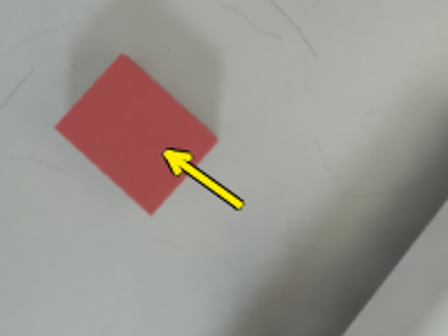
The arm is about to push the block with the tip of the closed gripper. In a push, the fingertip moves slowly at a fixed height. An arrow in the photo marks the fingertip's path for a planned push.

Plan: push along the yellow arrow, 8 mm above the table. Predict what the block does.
It slides along with almost no turn.
